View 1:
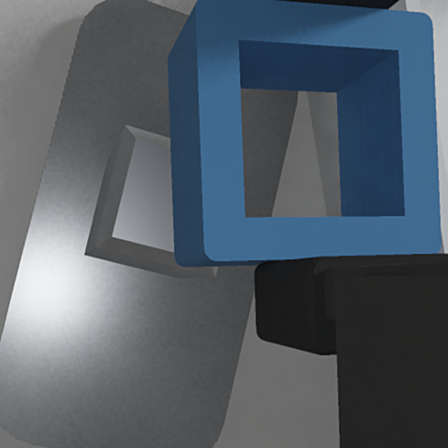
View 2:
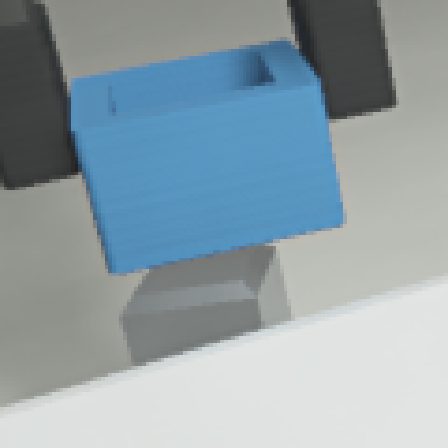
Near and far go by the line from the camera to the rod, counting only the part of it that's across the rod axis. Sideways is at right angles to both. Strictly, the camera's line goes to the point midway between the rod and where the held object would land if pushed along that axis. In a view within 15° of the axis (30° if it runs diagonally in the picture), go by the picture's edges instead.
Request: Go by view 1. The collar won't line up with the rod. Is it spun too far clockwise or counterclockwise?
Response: It's spun 15° too far counterclockwise.
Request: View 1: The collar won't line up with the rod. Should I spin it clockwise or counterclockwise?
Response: Spin it 15° clockwise.
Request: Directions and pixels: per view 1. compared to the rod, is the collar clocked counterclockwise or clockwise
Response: counterclockwise
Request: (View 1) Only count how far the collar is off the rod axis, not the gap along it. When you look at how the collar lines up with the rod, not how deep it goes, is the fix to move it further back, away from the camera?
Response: No
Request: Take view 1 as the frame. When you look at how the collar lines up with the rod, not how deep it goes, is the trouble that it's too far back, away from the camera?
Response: Yes
